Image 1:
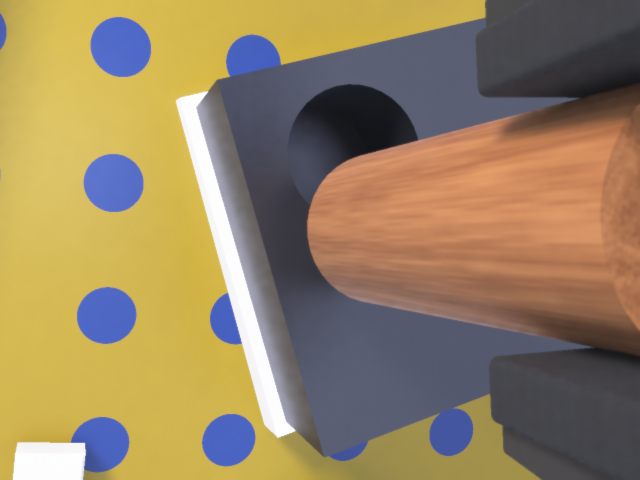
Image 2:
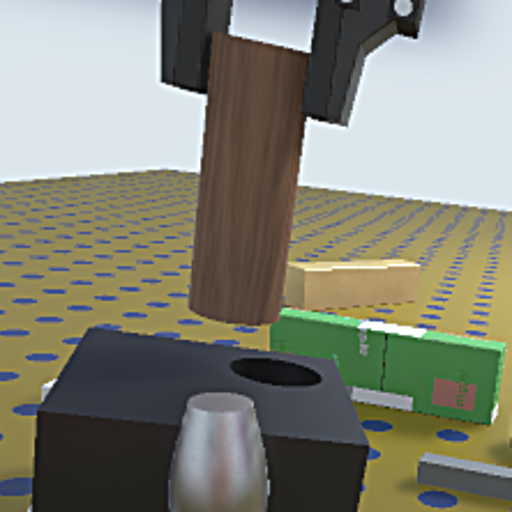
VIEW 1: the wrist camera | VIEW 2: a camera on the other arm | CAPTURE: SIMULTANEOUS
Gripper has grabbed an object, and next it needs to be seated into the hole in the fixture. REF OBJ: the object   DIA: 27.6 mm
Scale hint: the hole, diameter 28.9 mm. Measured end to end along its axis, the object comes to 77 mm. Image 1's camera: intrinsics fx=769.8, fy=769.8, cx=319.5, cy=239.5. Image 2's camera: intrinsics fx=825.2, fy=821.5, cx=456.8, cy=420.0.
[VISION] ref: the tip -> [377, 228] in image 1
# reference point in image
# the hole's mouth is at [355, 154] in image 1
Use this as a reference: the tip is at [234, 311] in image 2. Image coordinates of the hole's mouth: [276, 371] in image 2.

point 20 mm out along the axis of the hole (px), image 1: [391, 142]
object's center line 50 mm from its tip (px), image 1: [541, 223]
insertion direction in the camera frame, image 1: [-0.28, 0.00, 0.96]
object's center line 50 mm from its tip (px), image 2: [253, 144]
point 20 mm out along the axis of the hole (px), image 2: [285, 310]
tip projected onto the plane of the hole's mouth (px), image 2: [228, 360]
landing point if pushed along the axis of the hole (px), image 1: [349, 229]

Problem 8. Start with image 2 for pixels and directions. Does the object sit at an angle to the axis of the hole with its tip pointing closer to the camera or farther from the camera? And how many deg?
farther, 3°

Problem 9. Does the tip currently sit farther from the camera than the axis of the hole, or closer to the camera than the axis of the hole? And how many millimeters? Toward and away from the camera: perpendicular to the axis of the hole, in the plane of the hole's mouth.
farther, 4.5 mm

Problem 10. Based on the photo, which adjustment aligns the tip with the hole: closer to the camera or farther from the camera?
closer
